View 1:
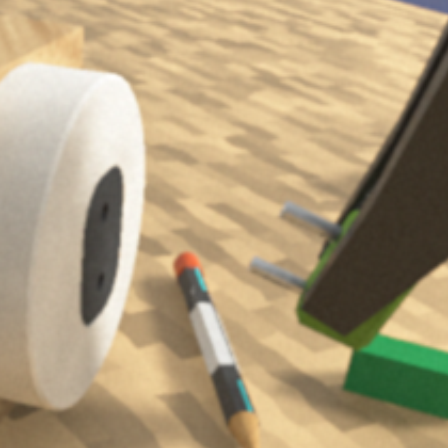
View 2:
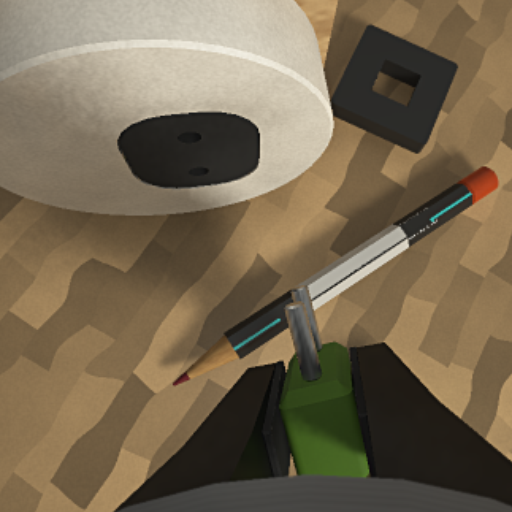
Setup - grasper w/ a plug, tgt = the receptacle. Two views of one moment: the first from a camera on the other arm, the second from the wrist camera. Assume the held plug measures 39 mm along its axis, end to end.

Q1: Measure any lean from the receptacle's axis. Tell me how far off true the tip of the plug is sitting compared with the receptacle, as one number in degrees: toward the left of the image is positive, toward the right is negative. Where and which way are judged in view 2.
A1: 6°

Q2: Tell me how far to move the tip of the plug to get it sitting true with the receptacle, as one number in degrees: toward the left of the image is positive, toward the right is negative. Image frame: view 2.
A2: -6°

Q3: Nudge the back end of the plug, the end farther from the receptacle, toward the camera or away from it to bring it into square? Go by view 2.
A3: Toward the camera

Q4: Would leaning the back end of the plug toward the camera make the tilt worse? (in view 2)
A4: No

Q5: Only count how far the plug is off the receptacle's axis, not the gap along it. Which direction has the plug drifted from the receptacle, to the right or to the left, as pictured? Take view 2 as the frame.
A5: It has drifted to the right.

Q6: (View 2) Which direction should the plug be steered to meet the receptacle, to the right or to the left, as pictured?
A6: It should be steered to the left.

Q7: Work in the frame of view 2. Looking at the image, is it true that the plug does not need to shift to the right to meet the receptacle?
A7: Yes

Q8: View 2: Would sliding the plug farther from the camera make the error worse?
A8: No

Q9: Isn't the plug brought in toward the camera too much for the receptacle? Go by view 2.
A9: Yes
